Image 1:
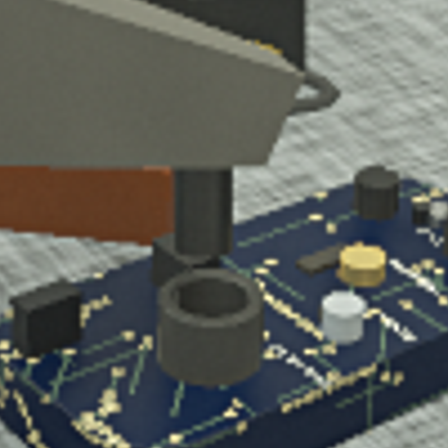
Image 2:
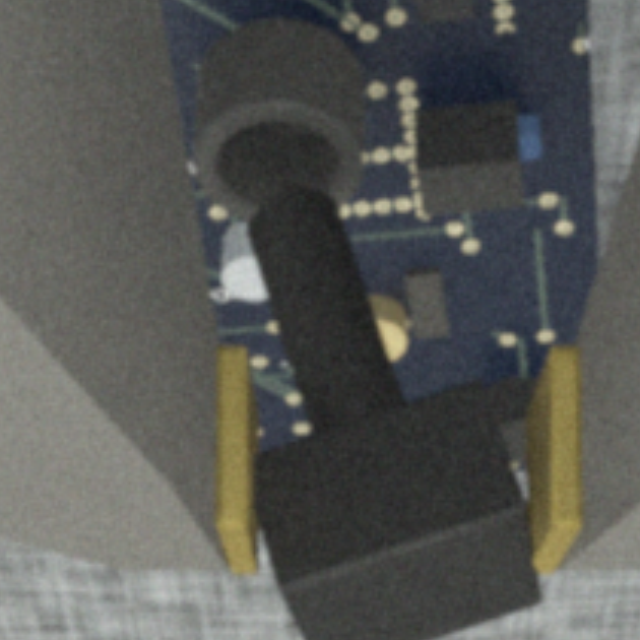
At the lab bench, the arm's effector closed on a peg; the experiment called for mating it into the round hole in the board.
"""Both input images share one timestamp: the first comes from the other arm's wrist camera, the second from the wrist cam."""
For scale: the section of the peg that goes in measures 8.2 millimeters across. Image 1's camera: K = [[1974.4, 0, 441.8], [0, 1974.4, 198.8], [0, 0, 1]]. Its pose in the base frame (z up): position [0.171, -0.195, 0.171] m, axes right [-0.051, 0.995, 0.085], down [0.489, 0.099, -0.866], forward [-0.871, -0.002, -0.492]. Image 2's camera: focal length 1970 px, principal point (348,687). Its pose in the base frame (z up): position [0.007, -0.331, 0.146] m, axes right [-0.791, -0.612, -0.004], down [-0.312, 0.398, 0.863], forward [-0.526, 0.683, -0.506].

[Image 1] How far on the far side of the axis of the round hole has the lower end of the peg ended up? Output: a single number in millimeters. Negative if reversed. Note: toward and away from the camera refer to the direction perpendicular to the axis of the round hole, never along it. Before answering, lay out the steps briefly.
Image 1: tip at (203,250), round hole at (212,294)
Image 2: tip at (292,220), round hole at (278,169)
Let g be the gap along the axis, d the offset away from image 1's camera, and s the offset to the right in image 1
s ≈ -1.4 mm
In image 1 it looks 6.2 mm out along the axis: 0.84 g + 0.54 d = 6.2
In image 2 it looks 1.3 mm across the axis (right is positive): 0.89 d - 0.45 s = 1.3
Solving: g = 6.9 mm, d = 0.8 mm
Final answer: +0.8
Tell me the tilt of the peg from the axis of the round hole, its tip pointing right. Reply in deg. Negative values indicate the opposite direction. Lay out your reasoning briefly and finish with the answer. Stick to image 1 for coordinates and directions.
Tip at (203,250)
30 mm back along its center line: (205,38)
If it were straight, that would be at (209,58)
The difference has a component of 4.5 px left
At about 7.44 px/mm, that's 4.5 / 7.44 = 0.6 mm
Its back end leans asin(0.6 / 30) = 1° that way, so its tip points right
Final answer: +1
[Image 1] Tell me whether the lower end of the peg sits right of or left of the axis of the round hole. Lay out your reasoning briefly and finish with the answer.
Tip at (203,250), round hole at (212,294)
Gap along the axis ≈ 6.9 mm
Pushed straight in, it lands at (202,291)
Its miss has a component of 10.1 px left
Scale that way ≈ 7.08 px/mm
Offset = 10.1 / 7.08 = 1.4 mm
Final answer: left
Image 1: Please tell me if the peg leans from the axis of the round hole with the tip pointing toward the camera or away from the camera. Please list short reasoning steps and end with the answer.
If it were straight, the peg would be seen about 59° from end-on
It's seen about 77° from end-on
Its back end leans 77 - 59 = 18° away from the camera, so its tip points toward the camera
Final answer: toward
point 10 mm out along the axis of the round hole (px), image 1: (214,234)
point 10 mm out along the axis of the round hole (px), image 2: (275,254)
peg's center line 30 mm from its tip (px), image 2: (392,519)
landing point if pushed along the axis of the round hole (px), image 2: (293,162)
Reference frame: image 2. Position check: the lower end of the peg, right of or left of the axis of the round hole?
right
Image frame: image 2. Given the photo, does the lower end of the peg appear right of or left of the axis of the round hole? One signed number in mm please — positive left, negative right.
-1.3
